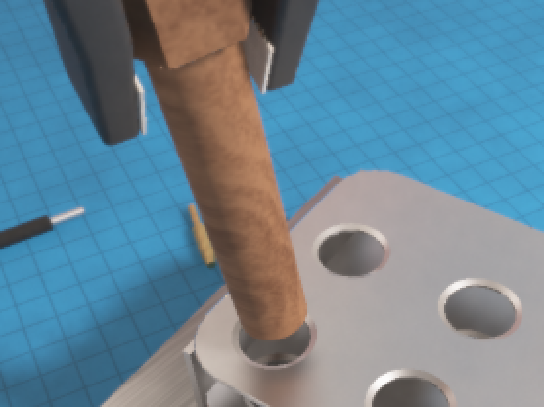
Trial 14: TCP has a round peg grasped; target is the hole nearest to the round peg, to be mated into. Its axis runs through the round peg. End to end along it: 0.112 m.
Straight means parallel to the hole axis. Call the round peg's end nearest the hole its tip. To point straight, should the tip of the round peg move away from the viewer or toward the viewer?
toward

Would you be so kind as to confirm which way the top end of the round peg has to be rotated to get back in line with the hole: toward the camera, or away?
Away

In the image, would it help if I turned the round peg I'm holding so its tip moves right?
No

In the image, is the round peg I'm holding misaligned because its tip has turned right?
Yes

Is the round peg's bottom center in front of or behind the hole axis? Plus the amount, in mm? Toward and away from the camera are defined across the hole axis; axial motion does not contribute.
0 mm

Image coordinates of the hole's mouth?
[274, 334]

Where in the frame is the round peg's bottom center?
[273, 312]

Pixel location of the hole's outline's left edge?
[237, 338]

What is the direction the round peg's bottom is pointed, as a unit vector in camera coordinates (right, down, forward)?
[0.14, 0.57, 0.81]

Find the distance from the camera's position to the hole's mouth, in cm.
24.1 cm

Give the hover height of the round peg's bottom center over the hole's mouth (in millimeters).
10 mm

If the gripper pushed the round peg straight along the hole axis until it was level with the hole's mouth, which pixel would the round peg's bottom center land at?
[275, 334]

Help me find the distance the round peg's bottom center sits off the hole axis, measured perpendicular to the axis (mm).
0 mm
